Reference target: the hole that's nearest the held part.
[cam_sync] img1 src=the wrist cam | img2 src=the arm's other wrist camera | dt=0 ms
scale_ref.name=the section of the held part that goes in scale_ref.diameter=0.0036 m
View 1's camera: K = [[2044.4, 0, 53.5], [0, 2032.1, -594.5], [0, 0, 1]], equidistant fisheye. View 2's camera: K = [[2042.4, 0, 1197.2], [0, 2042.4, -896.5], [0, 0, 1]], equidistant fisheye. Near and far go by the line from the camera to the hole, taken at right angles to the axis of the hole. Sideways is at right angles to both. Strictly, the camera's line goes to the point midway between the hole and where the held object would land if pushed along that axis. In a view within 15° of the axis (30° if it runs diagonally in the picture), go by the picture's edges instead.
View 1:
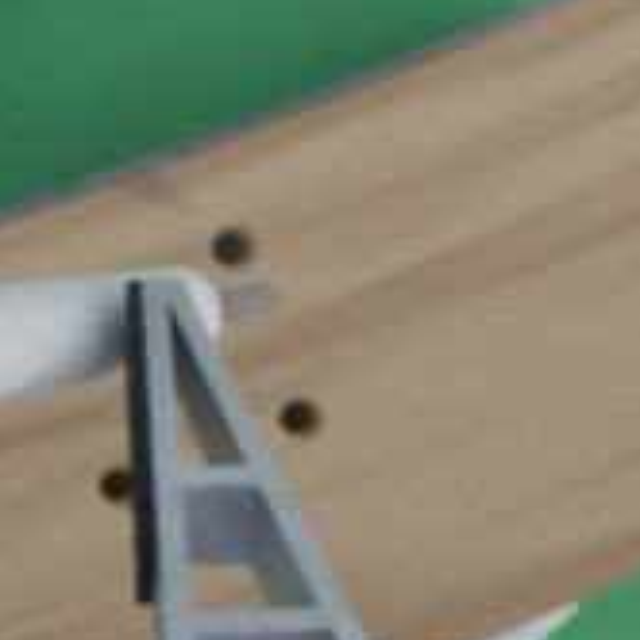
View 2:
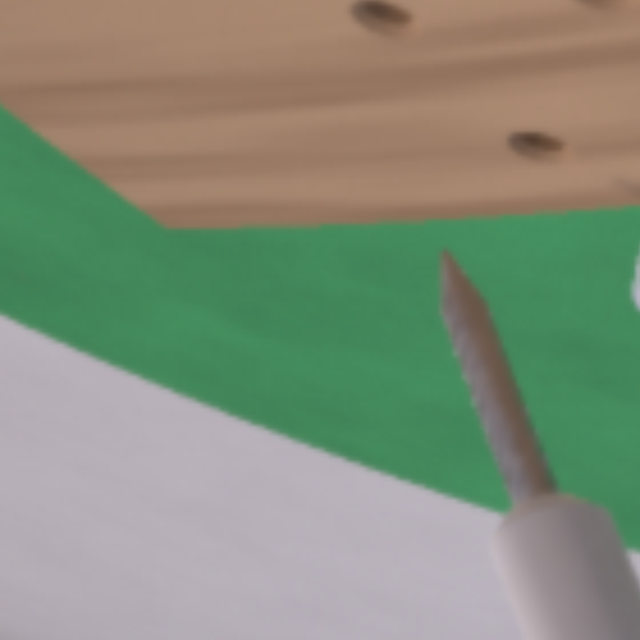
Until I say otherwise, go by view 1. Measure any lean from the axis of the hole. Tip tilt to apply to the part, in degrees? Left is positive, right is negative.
+29.5°

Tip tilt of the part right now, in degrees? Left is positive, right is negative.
-29.5°

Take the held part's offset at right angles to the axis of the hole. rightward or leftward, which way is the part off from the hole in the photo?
rightward

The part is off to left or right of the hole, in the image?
Right

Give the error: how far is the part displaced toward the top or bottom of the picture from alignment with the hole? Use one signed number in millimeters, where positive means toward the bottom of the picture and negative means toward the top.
+4.6 mm
